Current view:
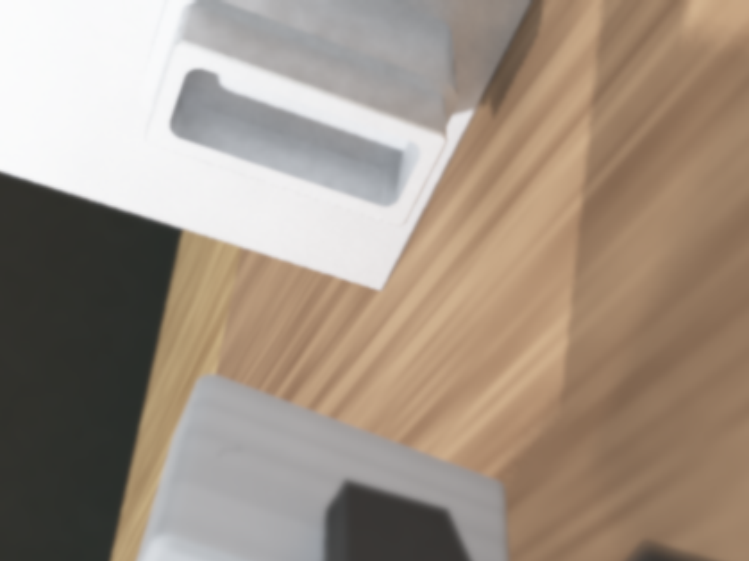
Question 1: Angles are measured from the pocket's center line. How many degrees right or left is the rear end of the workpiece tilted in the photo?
3° left.
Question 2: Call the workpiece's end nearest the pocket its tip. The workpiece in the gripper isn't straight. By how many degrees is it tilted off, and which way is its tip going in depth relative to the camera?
8°, tip away from the camera
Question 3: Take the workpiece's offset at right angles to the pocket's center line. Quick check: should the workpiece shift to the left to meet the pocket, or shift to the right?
It should shift to the left.
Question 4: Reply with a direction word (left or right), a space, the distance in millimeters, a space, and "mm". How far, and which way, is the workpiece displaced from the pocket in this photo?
right 7.4 mm
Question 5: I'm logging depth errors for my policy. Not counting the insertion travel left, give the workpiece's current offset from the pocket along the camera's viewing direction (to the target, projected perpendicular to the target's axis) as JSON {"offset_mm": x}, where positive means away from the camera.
{"offset_mm": -3.5}
